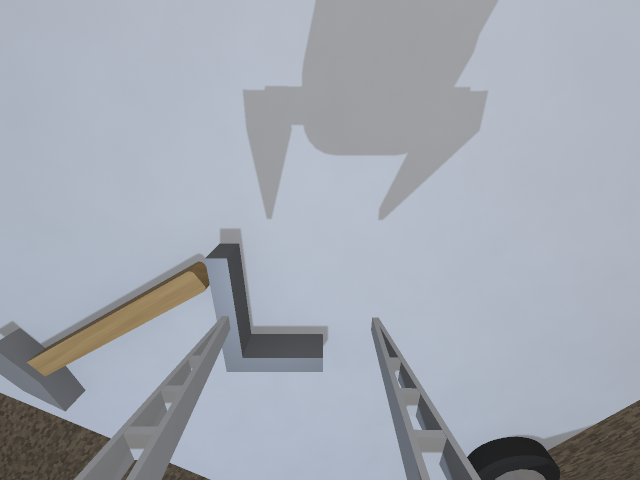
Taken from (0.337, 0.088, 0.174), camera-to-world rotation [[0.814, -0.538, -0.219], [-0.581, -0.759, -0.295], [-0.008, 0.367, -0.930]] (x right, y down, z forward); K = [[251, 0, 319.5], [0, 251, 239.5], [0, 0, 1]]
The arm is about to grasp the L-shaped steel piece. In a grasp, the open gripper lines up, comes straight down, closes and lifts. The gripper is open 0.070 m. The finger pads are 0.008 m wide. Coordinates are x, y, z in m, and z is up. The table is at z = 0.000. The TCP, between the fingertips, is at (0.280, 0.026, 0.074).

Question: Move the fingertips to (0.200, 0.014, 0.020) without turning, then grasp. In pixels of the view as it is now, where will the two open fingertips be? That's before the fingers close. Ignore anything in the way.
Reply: (188, 334) and (278, 335)

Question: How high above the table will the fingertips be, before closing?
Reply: 0.020 m

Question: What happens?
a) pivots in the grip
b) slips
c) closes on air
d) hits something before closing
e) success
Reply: e
